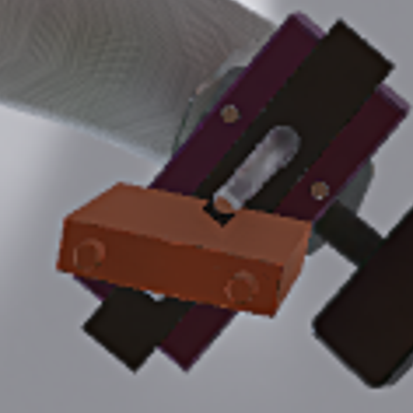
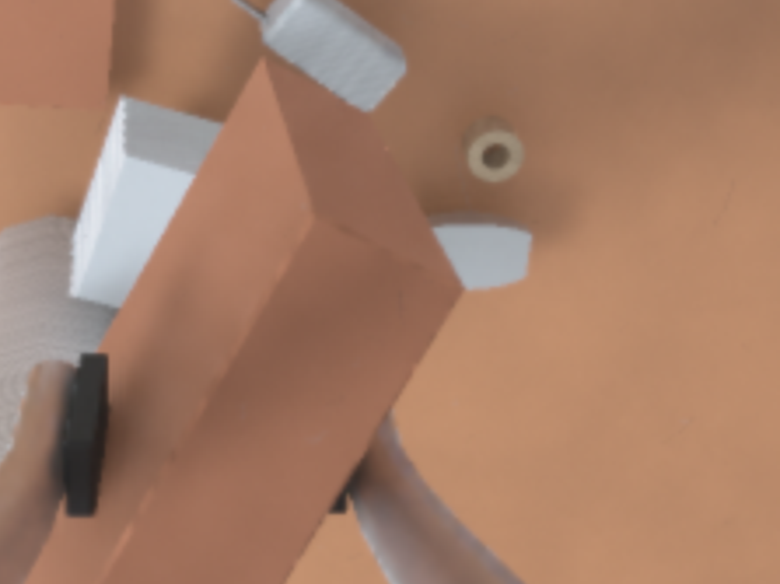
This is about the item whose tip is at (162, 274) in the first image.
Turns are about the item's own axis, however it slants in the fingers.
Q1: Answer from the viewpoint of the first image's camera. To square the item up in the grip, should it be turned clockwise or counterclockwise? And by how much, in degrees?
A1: clockwise, 29°

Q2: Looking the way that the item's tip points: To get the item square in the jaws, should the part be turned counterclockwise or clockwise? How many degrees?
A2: counterclockwise, 29°

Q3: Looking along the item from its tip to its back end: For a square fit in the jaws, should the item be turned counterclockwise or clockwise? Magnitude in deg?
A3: clockwise, 29°

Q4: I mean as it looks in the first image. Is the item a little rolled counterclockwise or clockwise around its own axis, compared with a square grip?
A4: counterclockwise
